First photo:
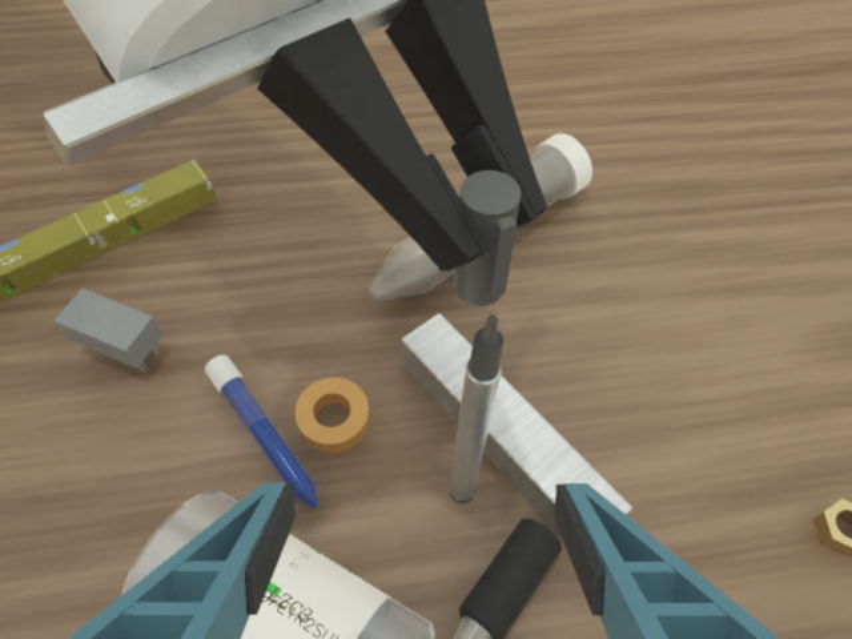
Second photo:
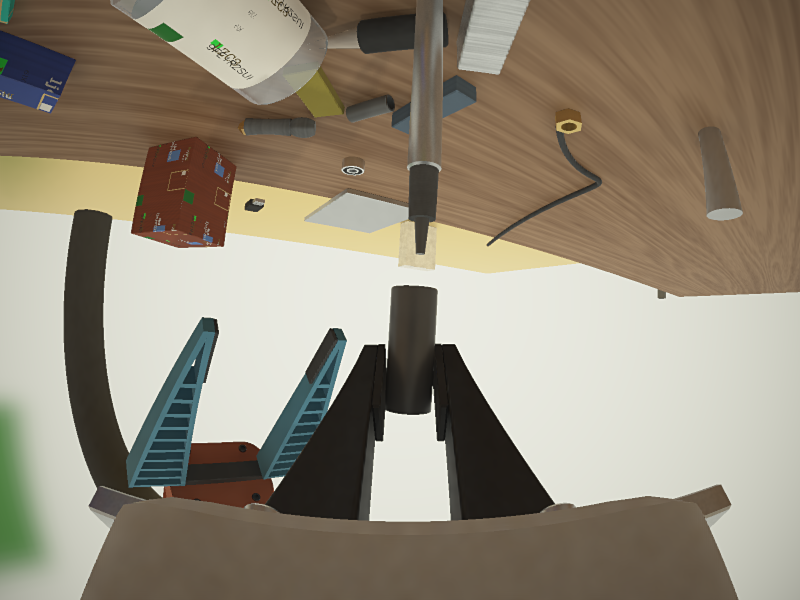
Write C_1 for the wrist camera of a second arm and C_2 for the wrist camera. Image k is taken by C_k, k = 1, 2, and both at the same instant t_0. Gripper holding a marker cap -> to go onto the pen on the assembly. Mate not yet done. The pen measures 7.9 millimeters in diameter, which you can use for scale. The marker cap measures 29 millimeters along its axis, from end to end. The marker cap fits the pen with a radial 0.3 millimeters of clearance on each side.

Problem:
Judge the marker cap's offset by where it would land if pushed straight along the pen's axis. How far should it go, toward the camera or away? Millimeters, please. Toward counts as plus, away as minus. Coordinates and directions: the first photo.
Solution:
+1.8 mm
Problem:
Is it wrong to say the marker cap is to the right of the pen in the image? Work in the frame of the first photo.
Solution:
Yes
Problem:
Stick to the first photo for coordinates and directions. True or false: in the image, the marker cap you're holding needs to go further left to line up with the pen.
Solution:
False
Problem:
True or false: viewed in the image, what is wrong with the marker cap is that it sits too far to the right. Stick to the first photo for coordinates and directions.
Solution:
False
